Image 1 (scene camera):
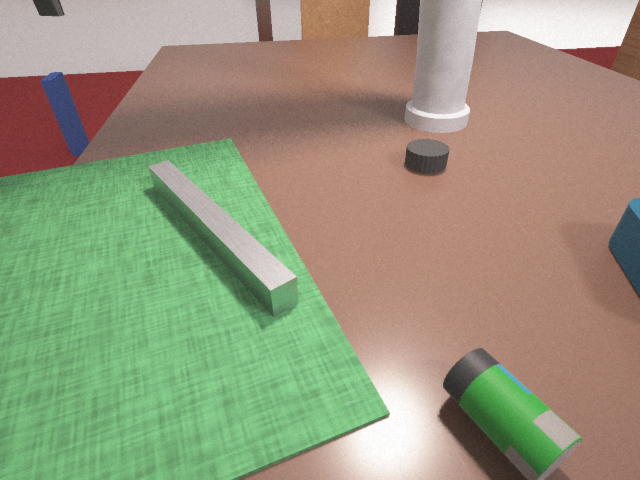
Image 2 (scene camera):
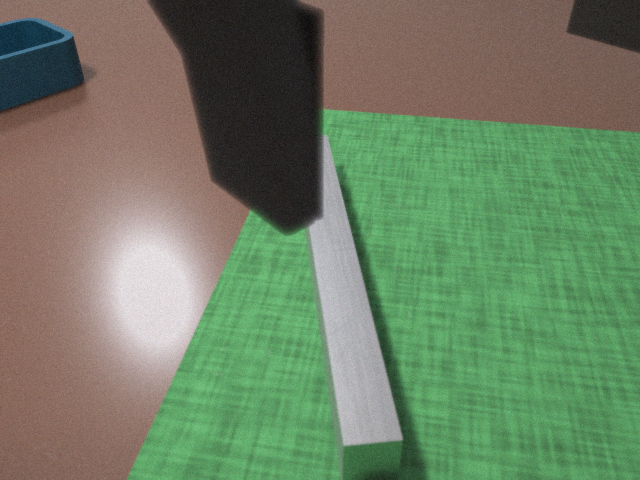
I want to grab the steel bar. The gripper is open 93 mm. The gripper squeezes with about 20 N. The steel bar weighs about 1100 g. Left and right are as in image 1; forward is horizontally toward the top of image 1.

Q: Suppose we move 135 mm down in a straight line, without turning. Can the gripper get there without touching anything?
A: Yes.
